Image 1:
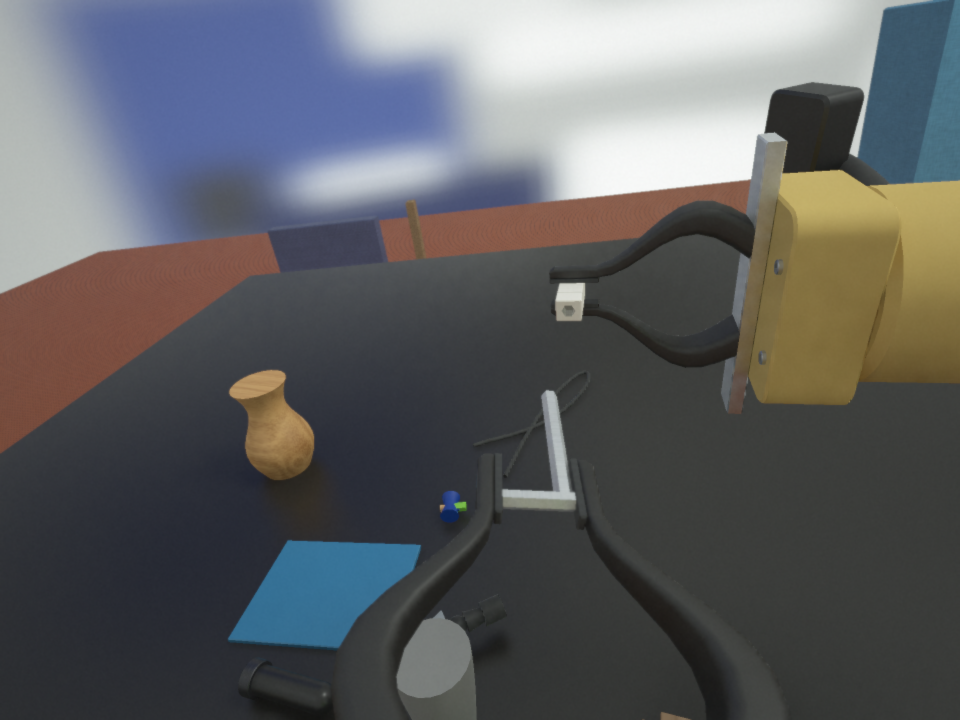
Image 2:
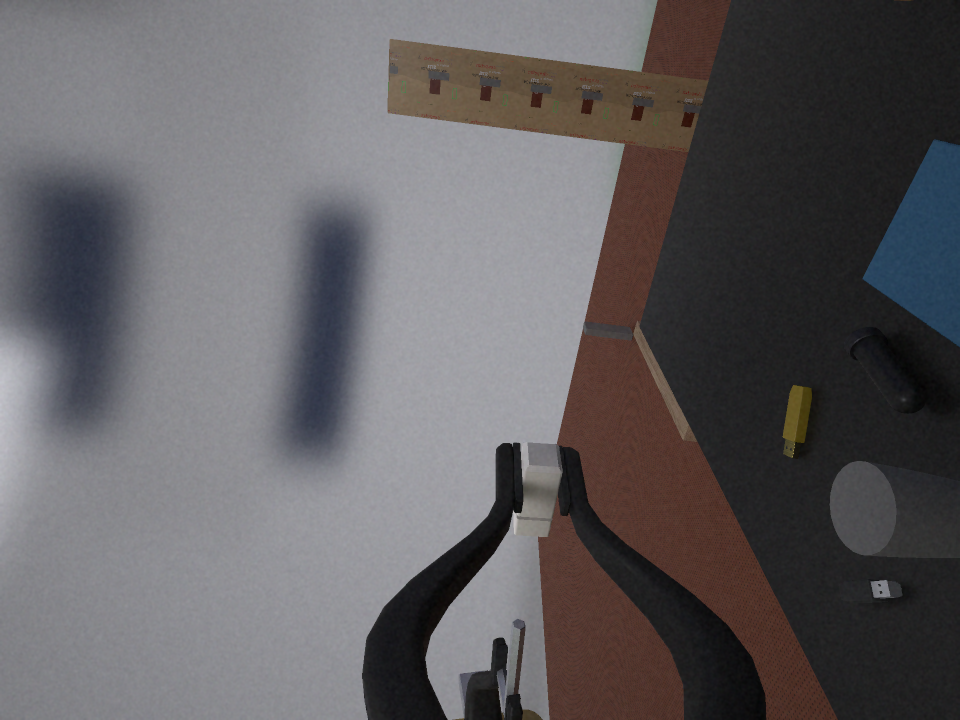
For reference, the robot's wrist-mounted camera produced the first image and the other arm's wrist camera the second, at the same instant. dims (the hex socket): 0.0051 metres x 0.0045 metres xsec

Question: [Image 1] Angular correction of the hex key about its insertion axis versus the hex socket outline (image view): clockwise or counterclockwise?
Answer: counterclockwise
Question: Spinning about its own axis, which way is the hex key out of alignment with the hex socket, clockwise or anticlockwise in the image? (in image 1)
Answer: It's out clockwise.
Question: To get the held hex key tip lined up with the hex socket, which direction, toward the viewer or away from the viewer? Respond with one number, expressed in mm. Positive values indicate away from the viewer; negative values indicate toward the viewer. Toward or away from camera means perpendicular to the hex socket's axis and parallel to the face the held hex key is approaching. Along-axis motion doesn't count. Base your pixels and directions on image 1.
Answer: -3
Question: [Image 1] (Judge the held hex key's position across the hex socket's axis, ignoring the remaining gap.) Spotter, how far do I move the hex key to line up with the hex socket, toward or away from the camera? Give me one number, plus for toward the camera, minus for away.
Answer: +3 mm
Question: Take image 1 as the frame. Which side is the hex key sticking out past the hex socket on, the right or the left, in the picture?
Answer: left
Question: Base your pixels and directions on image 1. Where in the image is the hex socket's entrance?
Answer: (568, 311)
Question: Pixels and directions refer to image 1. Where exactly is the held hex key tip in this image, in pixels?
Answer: (548, 395)
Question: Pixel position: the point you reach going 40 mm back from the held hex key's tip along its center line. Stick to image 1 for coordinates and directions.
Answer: (563, 496)
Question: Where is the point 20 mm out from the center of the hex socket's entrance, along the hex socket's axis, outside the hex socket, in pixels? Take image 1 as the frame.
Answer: (563, 337)
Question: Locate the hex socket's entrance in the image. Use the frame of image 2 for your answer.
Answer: (530, 521)
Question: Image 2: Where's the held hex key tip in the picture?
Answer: (518, 624)
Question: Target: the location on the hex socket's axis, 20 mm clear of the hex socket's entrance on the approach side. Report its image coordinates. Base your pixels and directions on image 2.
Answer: (521, 568)
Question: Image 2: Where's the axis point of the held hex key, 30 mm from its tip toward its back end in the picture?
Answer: (512, 688)
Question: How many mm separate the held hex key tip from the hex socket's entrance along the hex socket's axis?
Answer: 51 mm
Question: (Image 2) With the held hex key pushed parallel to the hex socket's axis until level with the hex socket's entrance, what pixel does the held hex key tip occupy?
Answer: (539, 516)
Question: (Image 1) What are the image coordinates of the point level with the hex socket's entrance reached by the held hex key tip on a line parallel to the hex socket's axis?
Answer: (563, 317)
